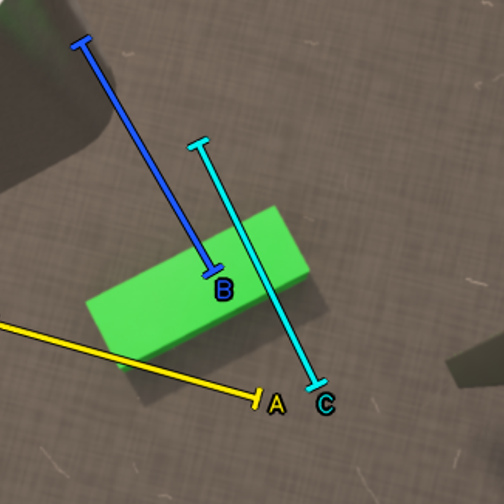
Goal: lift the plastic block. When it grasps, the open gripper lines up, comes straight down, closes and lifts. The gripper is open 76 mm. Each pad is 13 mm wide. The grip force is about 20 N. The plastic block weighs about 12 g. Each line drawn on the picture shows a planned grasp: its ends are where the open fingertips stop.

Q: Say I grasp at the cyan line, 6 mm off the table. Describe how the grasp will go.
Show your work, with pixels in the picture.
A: Open fingertips: [198, 143] and [316, 385]
Way in: clear.
The fingers overlap it by 5 mm from their tips.
Width at the pads: 20 mm
Once gripped, the pads press on it head-on.
Weight: about 12 g
Center of mass: [198, 290], 18 mm horizontally from the middle of where it's gripped
The pads can hold that.
Answer: It's held firmly, and lifts cleanly.
